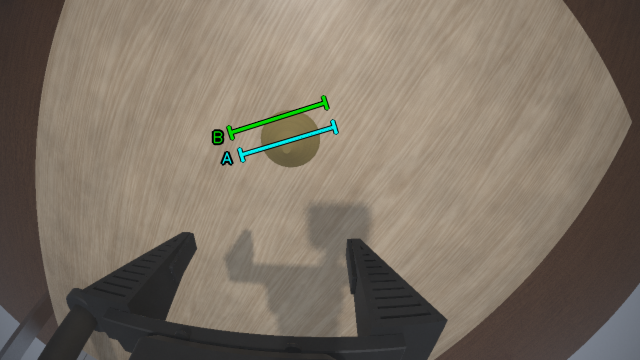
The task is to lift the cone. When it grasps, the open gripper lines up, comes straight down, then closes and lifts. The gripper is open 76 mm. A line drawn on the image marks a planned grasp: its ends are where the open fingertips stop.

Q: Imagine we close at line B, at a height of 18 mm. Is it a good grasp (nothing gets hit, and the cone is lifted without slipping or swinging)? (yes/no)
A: no
